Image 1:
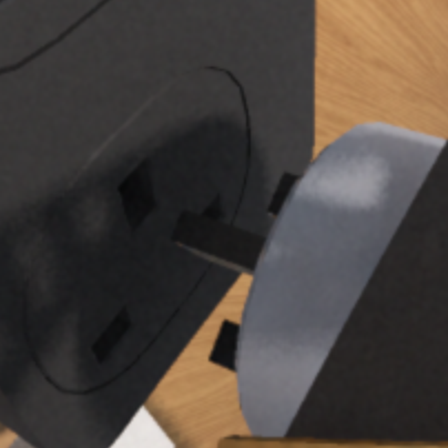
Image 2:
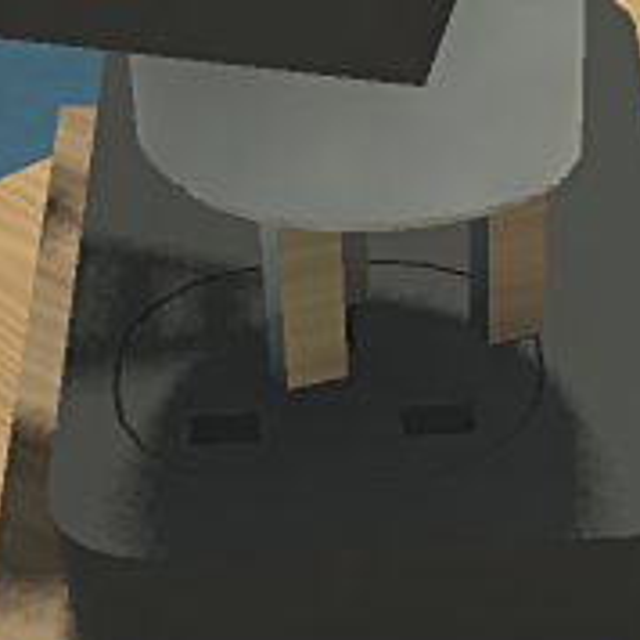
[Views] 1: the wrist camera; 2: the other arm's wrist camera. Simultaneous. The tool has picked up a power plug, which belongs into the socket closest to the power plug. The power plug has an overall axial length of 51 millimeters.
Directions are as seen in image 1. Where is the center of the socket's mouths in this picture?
(150, 234)
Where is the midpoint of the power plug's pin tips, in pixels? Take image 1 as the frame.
(218, 249)
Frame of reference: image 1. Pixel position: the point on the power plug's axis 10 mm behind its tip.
(282, 272)
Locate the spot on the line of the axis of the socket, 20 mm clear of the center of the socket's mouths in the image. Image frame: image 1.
(279, 304)
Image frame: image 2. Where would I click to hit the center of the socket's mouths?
(330, 366)
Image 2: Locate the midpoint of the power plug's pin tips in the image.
(367, 321)
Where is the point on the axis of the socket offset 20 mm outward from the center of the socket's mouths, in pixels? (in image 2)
(312, 193)
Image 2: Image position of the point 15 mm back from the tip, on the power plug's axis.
(361, 175)
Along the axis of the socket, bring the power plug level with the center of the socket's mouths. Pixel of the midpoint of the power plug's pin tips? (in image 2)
(372, 382)
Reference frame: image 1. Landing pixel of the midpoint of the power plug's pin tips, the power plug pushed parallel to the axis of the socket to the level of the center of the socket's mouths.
(174, 226)
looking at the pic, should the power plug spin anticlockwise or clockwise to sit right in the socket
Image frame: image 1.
clockwise
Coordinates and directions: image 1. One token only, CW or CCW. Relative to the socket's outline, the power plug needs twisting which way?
CW
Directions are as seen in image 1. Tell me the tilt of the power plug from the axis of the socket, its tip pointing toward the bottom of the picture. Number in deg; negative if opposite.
6
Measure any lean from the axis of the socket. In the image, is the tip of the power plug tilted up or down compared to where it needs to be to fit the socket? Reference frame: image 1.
down
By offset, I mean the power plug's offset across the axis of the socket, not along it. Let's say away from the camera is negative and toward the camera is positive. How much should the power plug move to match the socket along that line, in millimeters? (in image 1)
+4.8 mm
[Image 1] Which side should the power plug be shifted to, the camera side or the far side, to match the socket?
The camera side, 4.8 mm.
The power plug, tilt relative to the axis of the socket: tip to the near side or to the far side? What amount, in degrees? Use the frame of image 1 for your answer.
far side, 8°
